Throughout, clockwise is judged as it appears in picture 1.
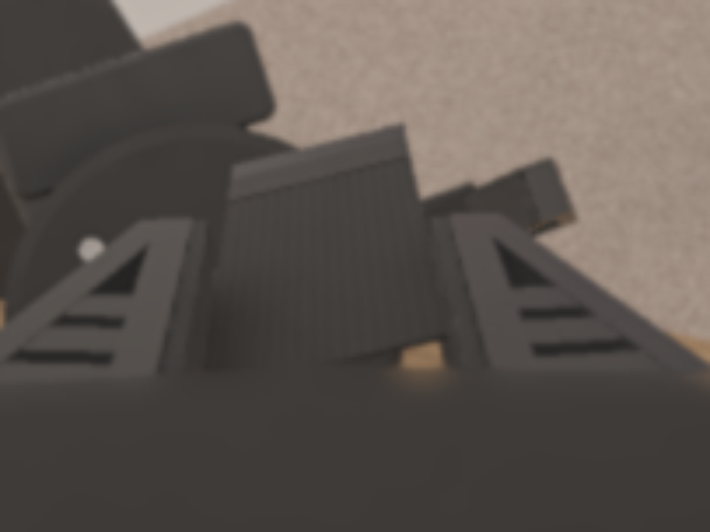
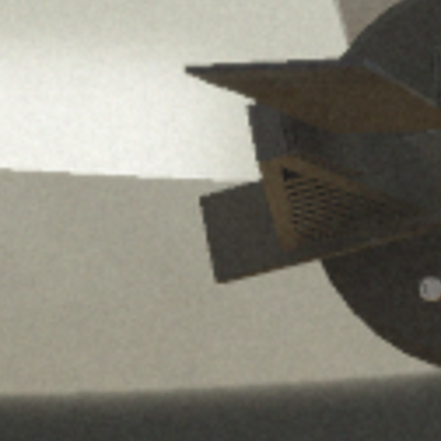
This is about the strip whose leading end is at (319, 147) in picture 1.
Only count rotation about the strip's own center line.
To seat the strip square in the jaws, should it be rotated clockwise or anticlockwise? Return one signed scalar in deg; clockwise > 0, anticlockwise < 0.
14
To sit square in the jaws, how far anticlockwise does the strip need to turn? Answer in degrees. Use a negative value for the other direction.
-14
